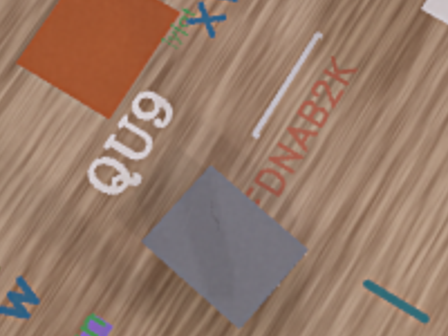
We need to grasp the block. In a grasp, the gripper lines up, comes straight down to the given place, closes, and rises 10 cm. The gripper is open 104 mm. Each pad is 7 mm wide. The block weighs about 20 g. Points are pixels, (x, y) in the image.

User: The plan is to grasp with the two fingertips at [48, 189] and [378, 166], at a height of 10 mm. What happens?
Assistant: It slips out as the fingers close.
